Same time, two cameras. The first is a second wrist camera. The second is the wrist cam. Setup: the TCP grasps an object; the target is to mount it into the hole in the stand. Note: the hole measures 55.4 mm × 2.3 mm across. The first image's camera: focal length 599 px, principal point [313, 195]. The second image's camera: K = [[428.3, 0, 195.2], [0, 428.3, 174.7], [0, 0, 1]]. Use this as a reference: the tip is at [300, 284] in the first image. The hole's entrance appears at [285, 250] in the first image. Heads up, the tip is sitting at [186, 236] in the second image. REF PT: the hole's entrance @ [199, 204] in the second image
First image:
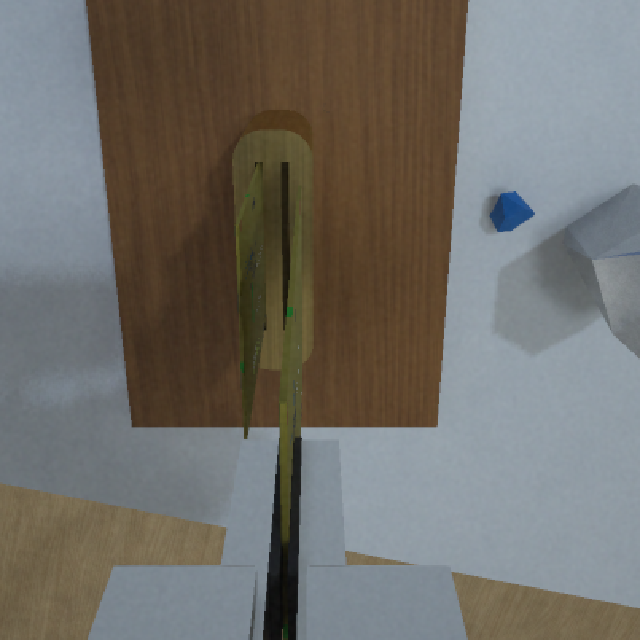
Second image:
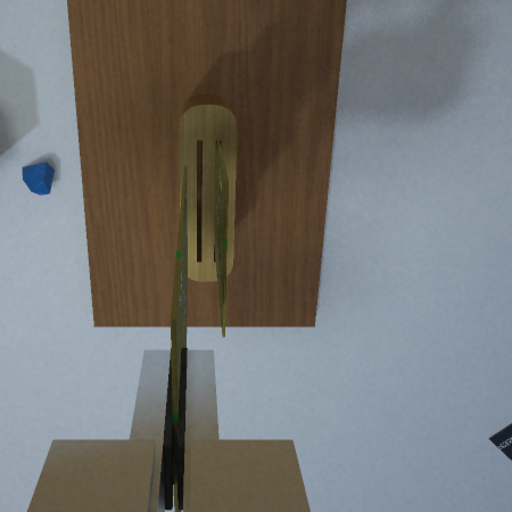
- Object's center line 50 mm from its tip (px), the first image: [294, 405]
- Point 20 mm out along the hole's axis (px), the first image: [282, 278]
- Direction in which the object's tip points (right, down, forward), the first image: [0.00, -0.30, 0.95]
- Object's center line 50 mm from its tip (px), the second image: [182, 321]
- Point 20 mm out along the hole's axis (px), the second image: [199, 223]
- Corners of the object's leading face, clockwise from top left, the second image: [184, 169], [187, 169], [187, 297], [185, 297]
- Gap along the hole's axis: 27.6 mm
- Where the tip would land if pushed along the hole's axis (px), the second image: [187, 208]
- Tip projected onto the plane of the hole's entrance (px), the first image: [302, 244]
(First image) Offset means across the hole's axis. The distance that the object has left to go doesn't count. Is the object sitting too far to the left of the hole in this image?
No
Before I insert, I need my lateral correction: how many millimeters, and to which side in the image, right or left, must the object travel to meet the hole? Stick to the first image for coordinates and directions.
4.9 mm, left
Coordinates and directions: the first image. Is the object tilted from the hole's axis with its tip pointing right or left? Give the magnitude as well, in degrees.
0°
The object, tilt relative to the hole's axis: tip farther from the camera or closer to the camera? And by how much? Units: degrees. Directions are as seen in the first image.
0°
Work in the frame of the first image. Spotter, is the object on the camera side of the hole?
Yes
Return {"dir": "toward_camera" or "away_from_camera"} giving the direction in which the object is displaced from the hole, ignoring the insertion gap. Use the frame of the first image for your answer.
{"dir": "toward_camera"}
